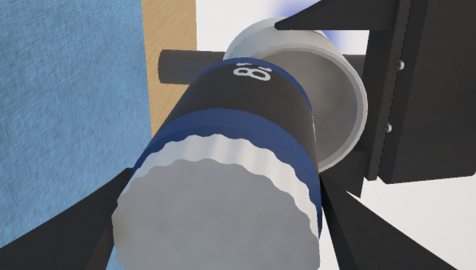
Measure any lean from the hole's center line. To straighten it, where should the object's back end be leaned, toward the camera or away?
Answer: It should be leaned away from the camera.

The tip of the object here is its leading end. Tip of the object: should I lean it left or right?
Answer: Left.

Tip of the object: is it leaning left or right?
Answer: Right.

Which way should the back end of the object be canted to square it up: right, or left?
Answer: It should be canted right.

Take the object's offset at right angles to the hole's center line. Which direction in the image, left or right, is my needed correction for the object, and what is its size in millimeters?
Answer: Right, 20.0 mm

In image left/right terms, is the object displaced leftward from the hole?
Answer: Yes

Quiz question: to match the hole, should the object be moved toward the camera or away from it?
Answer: Away from it
